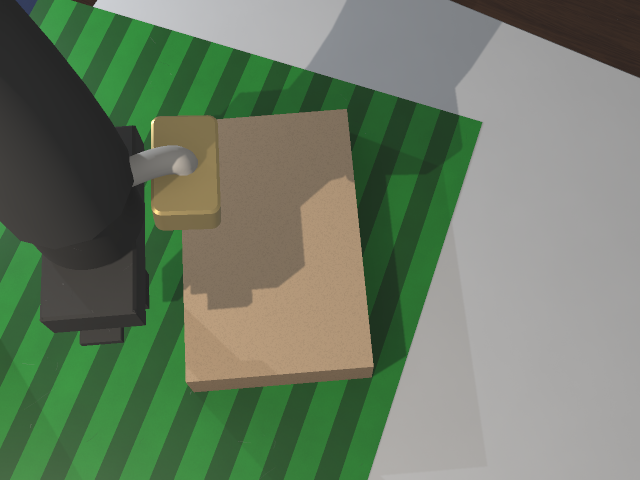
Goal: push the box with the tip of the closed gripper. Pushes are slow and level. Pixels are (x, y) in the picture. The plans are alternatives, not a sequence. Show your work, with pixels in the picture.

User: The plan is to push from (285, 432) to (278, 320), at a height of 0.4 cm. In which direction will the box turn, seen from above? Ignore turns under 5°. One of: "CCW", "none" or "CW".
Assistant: Center of mass: (272, 246)
The line of the push goes through the center of mass.
That leaves almost no lever to turn it.
Answer: none

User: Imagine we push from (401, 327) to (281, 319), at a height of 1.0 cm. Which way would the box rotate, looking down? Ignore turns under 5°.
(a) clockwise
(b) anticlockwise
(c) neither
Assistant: Center of mass: (272, 246)
Looking along the push, its line passes 5.0 cm left of the center of mass.
Pushing on the left turns it clockwise.
Answer: a

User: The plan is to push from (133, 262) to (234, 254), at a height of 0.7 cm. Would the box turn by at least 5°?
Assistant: Center of mass: (272, 246)
The line of the push goes through the center of mass.
That leaves almost no lever to turn it.
Answer: No.
